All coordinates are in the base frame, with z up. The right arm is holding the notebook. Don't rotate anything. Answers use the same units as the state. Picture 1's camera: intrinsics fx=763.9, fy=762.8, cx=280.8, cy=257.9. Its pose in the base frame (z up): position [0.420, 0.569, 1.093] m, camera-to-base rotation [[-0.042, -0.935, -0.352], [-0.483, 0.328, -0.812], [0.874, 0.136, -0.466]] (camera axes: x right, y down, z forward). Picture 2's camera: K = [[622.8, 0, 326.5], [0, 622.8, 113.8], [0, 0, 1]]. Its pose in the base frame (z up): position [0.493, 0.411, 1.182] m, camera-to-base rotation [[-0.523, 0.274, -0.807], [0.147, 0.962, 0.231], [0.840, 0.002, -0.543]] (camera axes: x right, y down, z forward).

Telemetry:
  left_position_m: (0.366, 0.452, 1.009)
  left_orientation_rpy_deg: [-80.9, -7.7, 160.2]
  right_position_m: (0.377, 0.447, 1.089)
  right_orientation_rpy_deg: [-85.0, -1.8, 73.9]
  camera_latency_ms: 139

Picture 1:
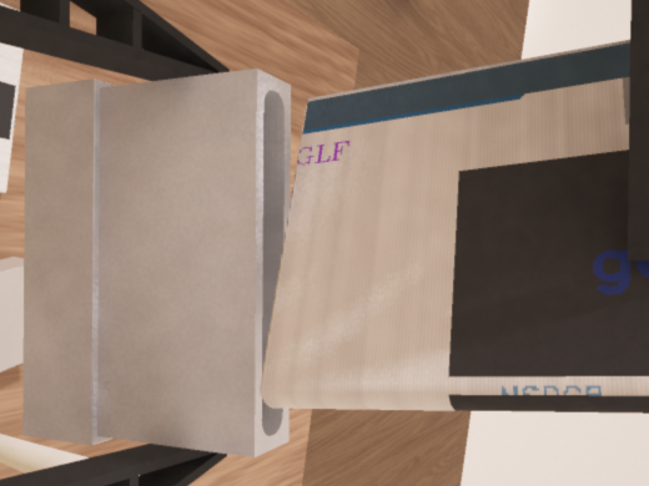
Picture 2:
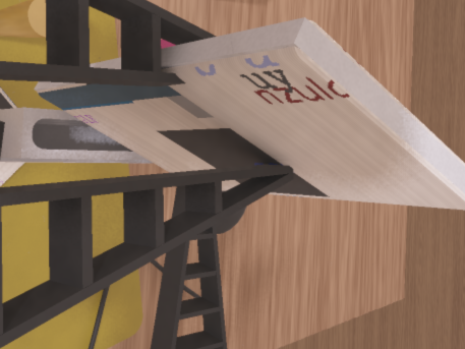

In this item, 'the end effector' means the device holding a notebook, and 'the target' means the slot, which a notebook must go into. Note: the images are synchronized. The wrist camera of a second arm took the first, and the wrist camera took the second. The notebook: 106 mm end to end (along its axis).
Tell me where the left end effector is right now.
(0.366, 0.452, 1.009)
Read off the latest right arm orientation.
[-85.0, -1.8, 73.9]
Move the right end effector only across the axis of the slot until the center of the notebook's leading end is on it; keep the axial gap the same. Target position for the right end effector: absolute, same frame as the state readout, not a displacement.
(0.373, 0.448, 1.090)
